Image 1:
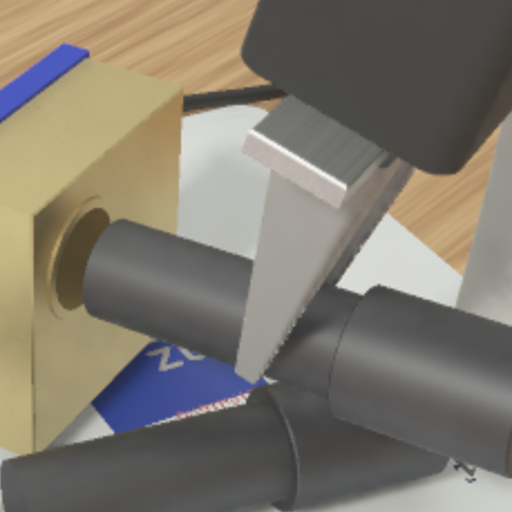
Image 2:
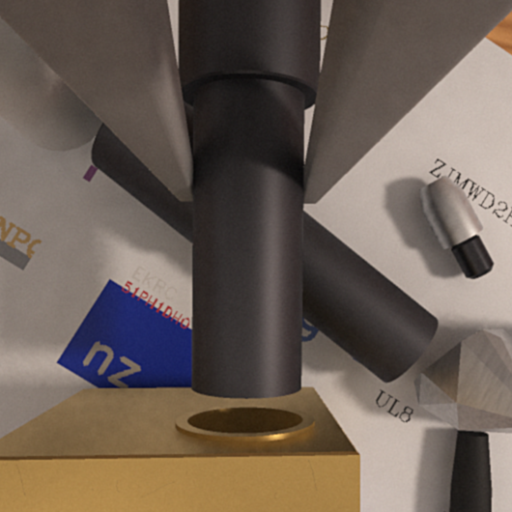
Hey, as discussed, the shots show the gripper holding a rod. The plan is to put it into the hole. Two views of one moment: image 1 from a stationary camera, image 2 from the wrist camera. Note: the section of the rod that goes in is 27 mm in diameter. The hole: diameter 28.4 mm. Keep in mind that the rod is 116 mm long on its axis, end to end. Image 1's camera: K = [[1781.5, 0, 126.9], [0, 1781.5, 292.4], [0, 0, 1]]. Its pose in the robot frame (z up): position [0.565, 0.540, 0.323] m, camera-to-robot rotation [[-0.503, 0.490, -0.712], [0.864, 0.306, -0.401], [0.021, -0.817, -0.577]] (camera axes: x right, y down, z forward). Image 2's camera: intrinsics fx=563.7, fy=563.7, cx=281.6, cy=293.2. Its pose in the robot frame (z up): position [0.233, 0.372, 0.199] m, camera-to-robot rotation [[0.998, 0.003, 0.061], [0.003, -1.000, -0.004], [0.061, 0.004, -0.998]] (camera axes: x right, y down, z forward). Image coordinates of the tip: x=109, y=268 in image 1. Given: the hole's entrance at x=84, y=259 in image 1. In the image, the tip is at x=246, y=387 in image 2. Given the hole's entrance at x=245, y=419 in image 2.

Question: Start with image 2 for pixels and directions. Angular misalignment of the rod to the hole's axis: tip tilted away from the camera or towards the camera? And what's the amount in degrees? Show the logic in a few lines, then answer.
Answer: Tip at x=246, y=387
50 mm back along its center line: x=248, y=183
If it were straight, that would be at x=247, y=184
The difference has a component of 0.8 px towards the camera
At about 0.77 px/mm, that's 0.8 / 0.77 = 1.0 mm
Its back end leans asin(1.0 / 50) = 1° that way, so its tip points away from the camera
Answer: 1 degree away
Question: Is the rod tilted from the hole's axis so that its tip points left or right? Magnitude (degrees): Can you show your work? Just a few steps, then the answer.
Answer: Tip at x=246, y=387
50 mm back along its center line: x=248, y=183
If it were straight, that would be at x=247, y=184
The difference has a component of 1.3 px right
At about 4.08 px/mm, that's 1.3 / 4.08 = 0.3 mm
Its back end leans asin(0.3 / 50) = 0° that way
Answer: 0 degrees
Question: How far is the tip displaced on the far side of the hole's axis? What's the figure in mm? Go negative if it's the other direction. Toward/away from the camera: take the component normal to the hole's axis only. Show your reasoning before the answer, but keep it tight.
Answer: Image 2: tip at x=246, y=387, hole at x=245, y=419
Image 1: tip at x=109, y=268, hole at x=84, y=259
Let g be the gap along the axis, d the offset away from image 2's camera, and s the offset to the right in image 2
s ≈ 0.3 mm
In image 2 it looks 7.7 mm out along the axis: 0.98 g + 0.22 d = 7.7
In image 1 it looks 0.0 mm across the axis (down is positive): 0.78 d + 0.62 s = 0.0
Solving: g = 7.9 mm, d = -0.2 mm
Answer: -0.2
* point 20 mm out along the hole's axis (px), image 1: x=150, y=282
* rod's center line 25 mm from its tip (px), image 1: x=193, y=296
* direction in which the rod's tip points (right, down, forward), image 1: [-0.86, -0.29, 0.42]
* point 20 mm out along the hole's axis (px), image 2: x=245, y=338
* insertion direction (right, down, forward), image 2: [0.00, 1.00, 0.00]
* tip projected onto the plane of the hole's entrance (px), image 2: x=246, y=419
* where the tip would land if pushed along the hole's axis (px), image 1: x=84, y=259
